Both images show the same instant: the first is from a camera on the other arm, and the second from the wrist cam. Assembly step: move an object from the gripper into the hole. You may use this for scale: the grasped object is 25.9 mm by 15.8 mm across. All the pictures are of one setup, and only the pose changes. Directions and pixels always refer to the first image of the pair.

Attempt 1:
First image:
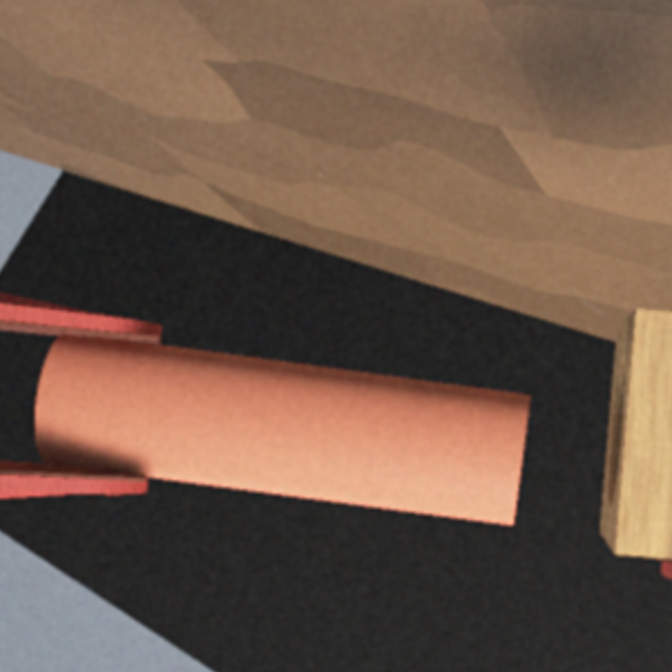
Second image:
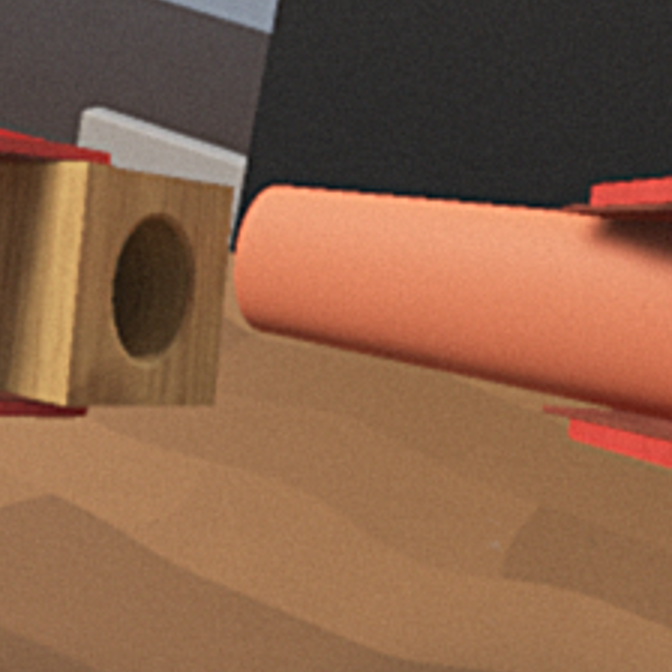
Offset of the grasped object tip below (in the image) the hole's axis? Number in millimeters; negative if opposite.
7.2
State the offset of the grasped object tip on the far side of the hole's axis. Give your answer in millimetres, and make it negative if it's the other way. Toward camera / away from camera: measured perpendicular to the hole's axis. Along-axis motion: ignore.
12.3
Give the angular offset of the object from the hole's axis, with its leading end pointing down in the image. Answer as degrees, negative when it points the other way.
2.8
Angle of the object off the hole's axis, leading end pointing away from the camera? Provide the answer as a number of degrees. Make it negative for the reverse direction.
0.0
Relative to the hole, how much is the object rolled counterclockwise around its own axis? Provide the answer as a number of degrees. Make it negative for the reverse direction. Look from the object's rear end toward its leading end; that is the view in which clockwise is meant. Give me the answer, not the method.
0.0
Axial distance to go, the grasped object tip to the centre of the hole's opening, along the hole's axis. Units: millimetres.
17.1 mm

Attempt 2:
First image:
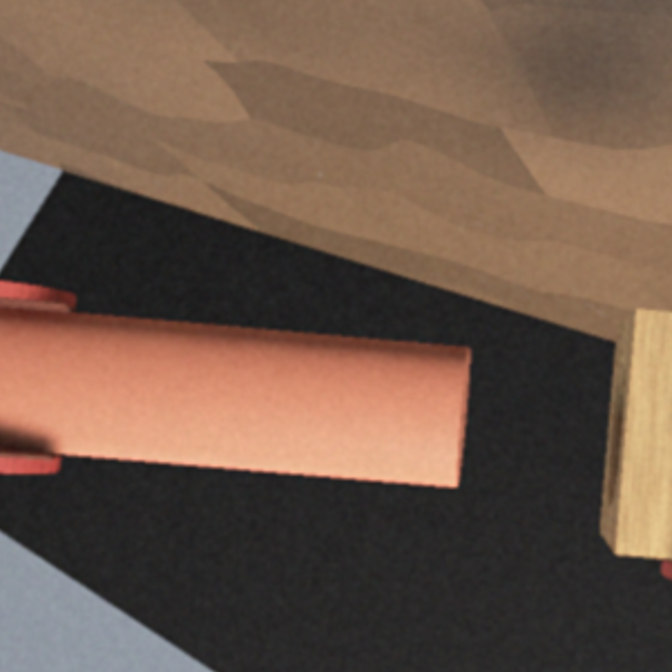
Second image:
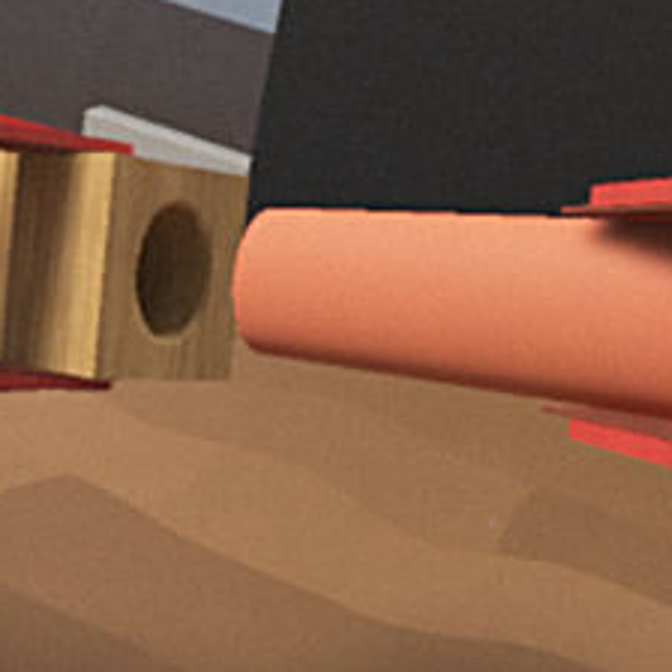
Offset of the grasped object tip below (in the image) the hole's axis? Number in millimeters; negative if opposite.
0.0
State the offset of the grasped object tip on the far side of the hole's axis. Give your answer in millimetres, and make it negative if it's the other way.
0.0
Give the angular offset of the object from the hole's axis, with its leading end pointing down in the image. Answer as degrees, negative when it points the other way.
0.0
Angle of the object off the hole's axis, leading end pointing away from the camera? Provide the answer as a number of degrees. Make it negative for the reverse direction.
0.0
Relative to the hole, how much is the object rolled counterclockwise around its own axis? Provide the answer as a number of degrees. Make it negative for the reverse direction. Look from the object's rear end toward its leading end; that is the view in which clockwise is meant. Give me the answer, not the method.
0.0
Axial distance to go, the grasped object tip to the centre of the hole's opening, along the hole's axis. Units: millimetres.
28.7 mm

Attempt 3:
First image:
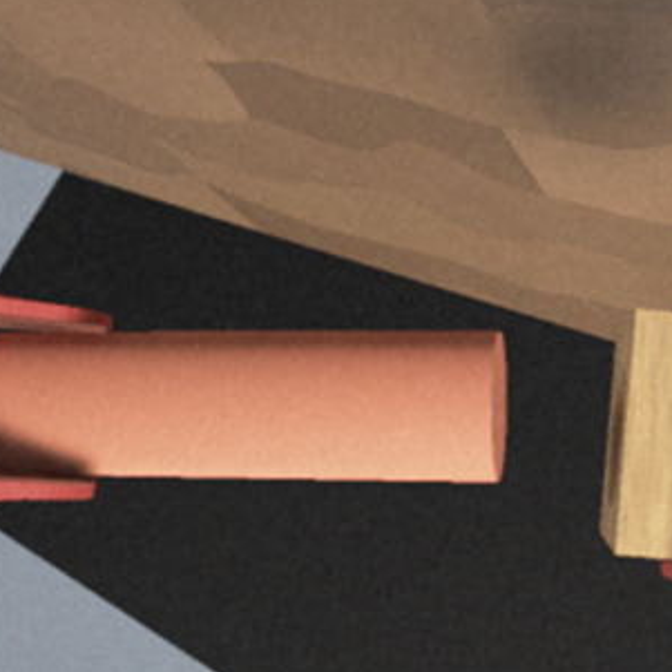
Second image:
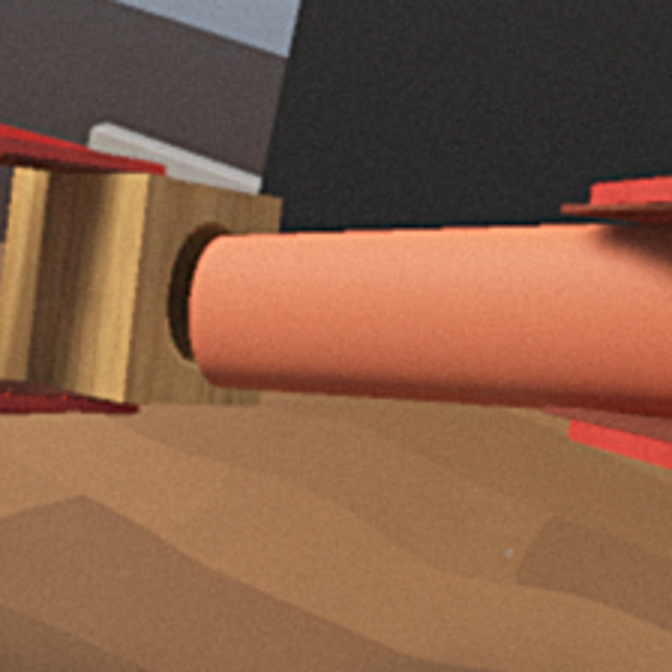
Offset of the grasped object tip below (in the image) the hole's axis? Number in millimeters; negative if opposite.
-2.5
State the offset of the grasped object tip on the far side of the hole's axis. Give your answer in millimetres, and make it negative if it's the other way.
-12.2
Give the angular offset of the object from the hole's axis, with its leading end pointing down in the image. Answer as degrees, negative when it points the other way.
-4.4
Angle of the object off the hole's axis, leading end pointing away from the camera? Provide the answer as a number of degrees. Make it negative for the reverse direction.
-7.9
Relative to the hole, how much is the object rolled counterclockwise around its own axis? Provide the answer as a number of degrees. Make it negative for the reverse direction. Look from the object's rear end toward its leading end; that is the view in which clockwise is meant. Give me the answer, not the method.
1.4
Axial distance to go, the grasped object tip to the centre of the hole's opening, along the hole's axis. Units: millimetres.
21.9 mm
